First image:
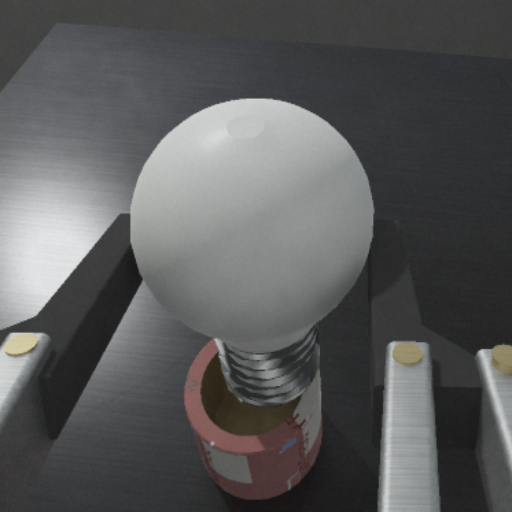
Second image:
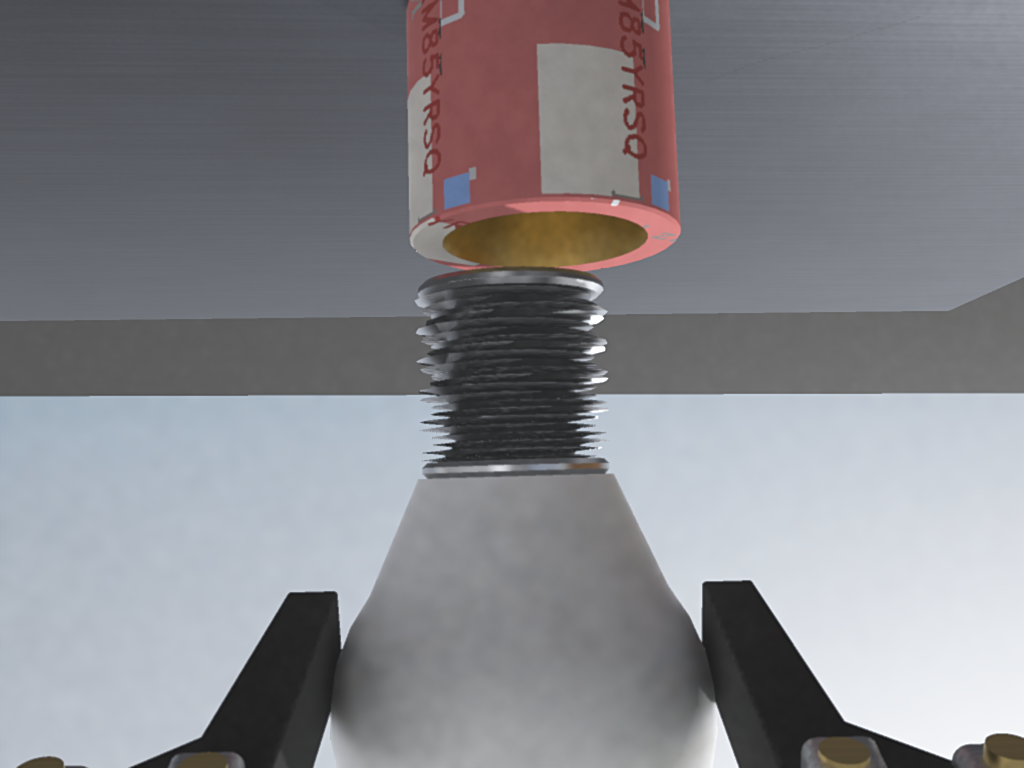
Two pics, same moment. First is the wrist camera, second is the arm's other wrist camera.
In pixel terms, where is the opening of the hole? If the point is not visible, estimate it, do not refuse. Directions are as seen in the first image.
(252, 382)
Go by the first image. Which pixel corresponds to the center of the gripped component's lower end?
(271, 362)
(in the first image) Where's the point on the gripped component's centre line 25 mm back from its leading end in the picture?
(264, 306)
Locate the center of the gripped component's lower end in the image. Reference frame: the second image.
(510, 283)
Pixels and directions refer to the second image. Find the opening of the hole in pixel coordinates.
(544, 242)
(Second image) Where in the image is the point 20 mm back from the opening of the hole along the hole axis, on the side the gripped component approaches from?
(549, 391)
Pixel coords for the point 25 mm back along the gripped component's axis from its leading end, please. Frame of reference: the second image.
(515, 468)
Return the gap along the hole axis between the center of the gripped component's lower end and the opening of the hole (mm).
4.6
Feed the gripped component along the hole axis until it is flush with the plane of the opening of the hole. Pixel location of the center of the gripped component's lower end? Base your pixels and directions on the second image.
(509, 249)
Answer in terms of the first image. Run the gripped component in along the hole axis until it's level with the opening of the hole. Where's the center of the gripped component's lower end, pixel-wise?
(272, 371)
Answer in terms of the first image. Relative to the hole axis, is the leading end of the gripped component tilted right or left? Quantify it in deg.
1° left
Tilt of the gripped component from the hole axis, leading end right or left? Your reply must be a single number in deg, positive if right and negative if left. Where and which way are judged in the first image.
-1
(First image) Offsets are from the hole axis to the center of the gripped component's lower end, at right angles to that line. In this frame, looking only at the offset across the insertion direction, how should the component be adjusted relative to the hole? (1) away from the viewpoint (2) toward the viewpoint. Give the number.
2
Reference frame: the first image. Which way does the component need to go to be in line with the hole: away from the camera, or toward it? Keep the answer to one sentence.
It needs to go toward the camera.
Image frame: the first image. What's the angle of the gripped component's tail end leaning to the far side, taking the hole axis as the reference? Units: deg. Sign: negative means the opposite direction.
3
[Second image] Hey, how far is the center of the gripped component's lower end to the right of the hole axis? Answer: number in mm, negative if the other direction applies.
-4.8
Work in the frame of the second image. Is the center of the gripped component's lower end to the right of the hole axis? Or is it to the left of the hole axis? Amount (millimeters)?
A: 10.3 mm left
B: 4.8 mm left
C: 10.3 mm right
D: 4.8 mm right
B
